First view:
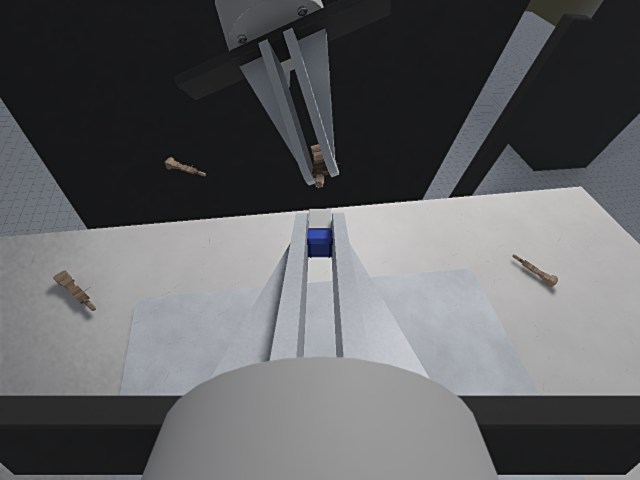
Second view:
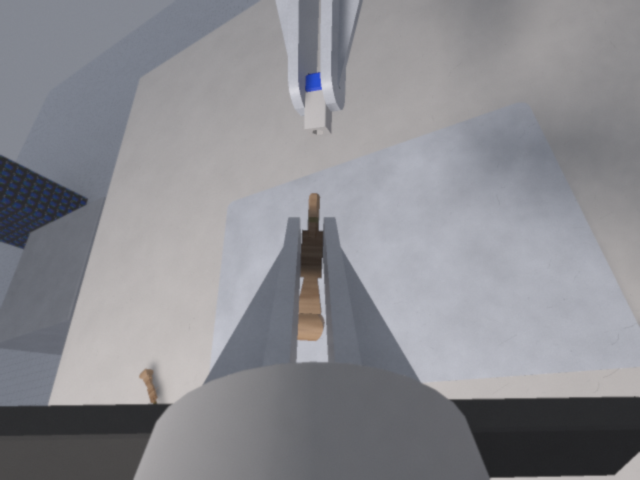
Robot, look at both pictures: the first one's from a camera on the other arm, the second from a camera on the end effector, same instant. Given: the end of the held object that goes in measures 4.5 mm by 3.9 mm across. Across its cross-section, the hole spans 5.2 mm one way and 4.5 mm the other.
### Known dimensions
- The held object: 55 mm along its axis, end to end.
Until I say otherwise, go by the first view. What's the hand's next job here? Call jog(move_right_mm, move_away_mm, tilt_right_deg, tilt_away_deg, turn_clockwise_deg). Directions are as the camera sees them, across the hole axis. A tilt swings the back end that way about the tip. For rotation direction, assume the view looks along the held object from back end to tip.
jog(0.4, 3.6, -2, -1, -15)
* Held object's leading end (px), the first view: (319, 184)
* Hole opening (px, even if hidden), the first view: (319, 217)
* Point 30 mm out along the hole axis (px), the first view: (319, 188)
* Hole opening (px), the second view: (318, 132)
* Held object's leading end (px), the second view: (314, 193)
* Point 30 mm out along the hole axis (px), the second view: (316, 204)
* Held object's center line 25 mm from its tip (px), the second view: (311, 258)
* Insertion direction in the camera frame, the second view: [0.02, -1.00, 0.09]
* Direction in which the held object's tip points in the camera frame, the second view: [0.04, -1.00, 0.07]
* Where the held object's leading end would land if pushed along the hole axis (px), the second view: (315, 128)
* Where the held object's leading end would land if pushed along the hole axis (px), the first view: (319, 210)
